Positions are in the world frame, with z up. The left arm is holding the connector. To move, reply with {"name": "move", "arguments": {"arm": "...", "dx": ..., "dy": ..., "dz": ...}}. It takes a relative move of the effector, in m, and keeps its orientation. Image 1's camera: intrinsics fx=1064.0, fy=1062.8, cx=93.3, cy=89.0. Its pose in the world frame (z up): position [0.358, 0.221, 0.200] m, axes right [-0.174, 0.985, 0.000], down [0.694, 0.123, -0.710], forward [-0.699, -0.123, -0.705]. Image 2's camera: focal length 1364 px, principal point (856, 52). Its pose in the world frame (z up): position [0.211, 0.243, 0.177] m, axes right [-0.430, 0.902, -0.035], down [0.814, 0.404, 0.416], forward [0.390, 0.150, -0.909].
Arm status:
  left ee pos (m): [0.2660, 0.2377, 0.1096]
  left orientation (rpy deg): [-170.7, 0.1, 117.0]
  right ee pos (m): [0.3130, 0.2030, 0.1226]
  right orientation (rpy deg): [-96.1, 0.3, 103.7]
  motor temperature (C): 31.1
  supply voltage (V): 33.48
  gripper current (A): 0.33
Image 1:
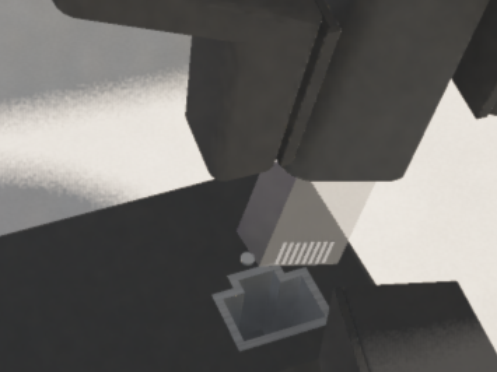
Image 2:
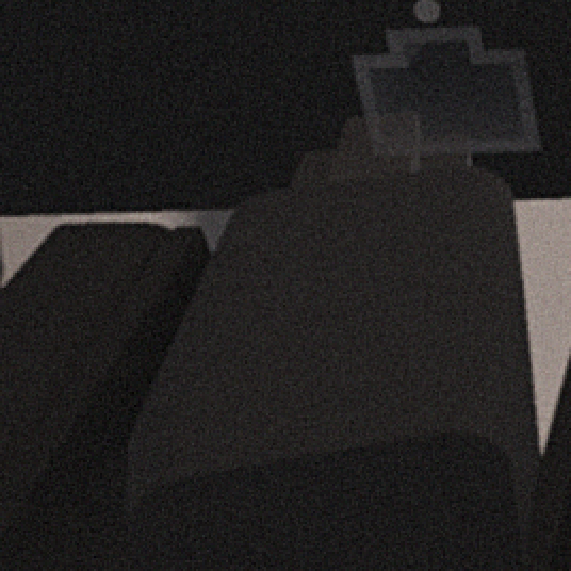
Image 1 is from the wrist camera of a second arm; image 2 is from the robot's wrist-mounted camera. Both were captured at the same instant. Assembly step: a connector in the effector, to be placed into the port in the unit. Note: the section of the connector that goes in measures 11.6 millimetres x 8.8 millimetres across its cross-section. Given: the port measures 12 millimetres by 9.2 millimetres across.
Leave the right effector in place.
{"name": "move", "arguments": {"arm": "right", "dx": 0.0000, "dy": 0.0000, "dz": 0.0000}}

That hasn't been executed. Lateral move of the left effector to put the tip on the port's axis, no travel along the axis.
{"name": "move", "arguments": {"arm": "left", "dx": 0.0000, "dy": 0.0000, "dz": 0.0000}}
